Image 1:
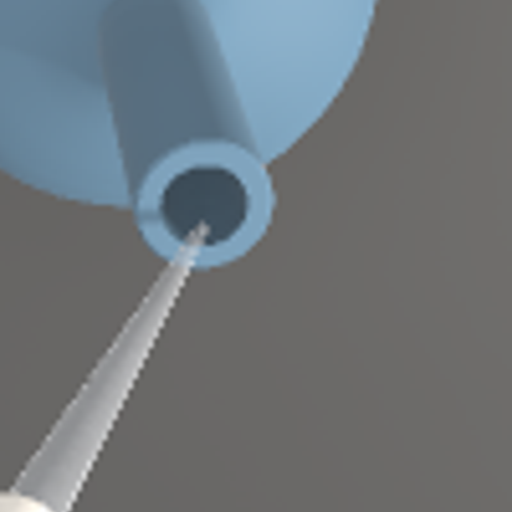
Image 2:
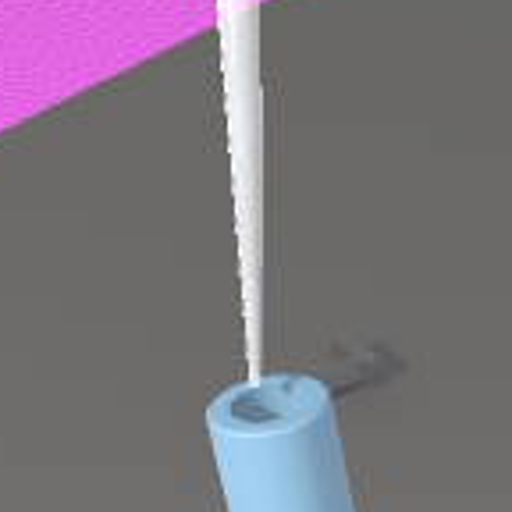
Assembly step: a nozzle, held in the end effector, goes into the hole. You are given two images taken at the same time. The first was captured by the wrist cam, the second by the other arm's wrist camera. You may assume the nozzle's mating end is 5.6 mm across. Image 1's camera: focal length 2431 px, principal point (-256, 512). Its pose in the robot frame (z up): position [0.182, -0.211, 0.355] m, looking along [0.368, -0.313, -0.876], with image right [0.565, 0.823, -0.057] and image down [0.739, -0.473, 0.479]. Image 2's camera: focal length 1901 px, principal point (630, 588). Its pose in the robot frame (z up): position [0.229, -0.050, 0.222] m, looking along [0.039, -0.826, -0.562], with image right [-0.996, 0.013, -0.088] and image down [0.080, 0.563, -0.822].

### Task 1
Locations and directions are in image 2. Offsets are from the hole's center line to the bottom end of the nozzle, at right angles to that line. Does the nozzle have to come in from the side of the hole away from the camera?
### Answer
Yes
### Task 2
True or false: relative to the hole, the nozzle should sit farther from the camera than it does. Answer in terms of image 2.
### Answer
False
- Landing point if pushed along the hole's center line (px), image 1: (201, 220)
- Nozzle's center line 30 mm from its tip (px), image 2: (243, 105)
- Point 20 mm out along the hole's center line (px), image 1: (227, 285)
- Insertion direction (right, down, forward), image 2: [0.09, 0.82, 0.56]
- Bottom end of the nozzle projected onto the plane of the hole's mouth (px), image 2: (258, 399)
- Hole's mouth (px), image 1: (203, 206)
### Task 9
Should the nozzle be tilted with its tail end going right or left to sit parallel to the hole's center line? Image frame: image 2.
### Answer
Left
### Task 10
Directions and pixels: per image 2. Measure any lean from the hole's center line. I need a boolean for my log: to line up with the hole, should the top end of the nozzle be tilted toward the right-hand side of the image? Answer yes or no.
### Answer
no
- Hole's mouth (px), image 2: (268, 402)
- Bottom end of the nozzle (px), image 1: (203, 226)
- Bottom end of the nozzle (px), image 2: (255, 386)
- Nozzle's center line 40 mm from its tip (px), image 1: (72, 445)
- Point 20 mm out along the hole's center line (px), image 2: (230, 234)
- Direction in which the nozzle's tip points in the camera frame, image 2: [0.01, 0.98, 0.19]
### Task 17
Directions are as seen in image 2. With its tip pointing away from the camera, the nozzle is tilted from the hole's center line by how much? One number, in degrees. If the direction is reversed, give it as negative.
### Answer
-22
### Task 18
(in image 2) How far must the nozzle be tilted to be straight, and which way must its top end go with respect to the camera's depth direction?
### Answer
22 degrees, top end toward the camera
